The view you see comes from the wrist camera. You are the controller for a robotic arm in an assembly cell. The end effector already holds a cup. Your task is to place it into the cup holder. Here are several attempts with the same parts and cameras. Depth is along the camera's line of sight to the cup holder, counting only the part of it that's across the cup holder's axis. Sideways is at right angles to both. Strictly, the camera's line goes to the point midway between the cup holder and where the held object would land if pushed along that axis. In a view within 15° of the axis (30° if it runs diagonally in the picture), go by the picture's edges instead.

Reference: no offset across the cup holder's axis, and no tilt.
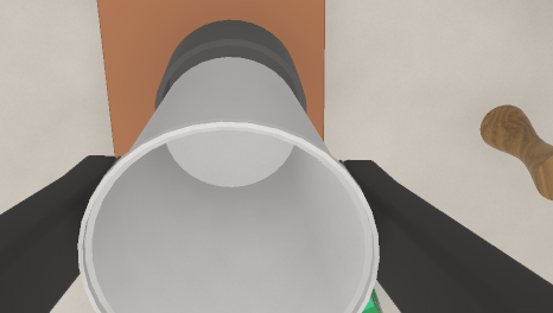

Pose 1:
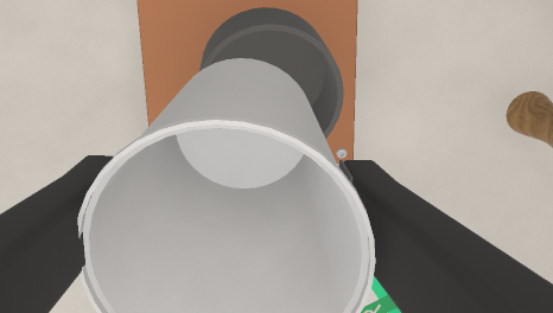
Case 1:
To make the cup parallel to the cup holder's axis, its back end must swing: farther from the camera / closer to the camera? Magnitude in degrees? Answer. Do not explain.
0.9 deg farther

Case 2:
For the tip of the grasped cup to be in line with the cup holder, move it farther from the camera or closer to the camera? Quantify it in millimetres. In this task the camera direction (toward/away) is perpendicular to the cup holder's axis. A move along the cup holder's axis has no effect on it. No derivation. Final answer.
2.7 mm closer

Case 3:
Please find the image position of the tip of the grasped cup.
(242, 126)

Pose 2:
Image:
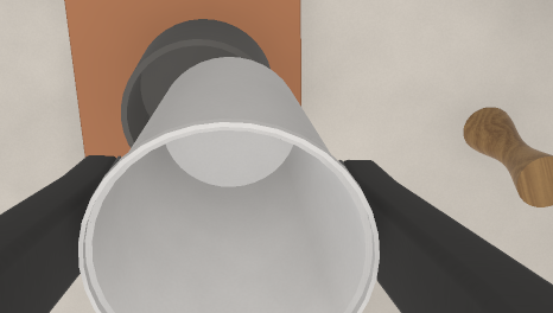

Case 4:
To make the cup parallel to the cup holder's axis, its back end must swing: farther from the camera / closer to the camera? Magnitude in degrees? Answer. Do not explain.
0.0 deg

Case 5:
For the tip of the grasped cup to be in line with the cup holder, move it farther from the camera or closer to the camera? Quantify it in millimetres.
1.0 mm closer

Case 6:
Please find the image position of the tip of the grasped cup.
(229, 125)

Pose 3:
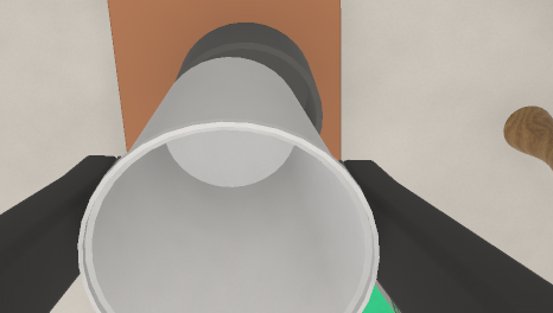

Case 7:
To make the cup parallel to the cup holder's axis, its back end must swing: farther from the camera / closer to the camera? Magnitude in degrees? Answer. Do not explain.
0.1 deg farther

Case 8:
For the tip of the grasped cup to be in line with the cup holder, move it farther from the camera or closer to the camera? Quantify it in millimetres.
0.3 mm closer

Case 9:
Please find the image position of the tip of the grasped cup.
(230, 125)

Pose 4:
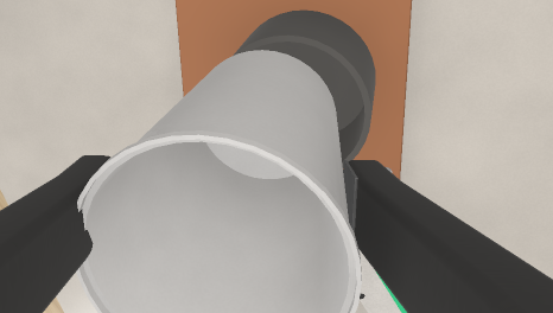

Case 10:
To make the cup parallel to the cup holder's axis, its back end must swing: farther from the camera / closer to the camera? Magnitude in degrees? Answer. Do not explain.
1.5 deg farther

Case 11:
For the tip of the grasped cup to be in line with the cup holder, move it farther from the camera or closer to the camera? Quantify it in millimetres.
3.0 mm closer

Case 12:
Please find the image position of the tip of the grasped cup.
(264, 118)

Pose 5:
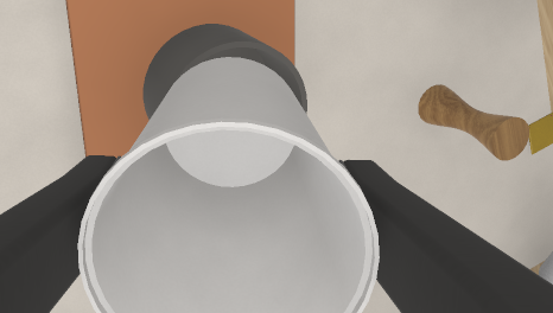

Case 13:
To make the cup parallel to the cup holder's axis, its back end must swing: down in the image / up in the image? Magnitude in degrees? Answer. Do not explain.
0.9 deg up

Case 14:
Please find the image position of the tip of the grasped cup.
(230, 125)

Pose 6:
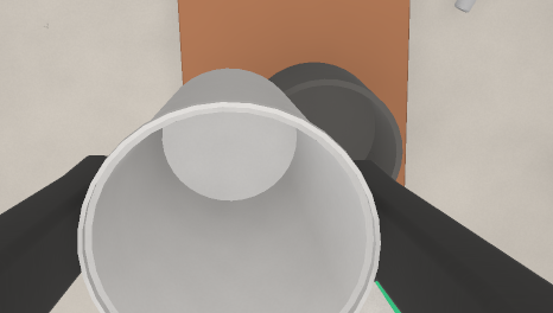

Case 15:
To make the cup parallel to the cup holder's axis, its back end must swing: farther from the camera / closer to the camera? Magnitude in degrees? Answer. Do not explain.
0.2 deg closer

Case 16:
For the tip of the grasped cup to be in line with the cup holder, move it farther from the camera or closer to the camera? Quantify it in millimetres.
15.6 mm farther

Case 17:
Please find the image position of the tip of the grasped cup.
(229, 137)

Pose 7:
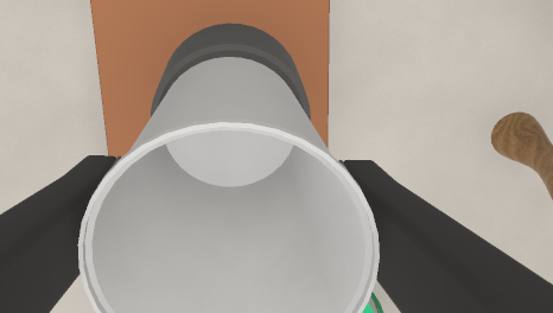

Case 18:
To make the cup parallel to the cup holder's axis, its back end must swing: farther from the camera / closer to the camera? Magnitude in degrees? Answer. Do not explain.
0.4 deg closer

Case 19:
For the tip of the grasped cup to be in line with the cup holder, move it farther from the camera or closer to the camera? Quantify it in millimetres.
0.9 mm closer

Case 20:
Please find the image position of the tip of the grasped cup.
(229, 124)
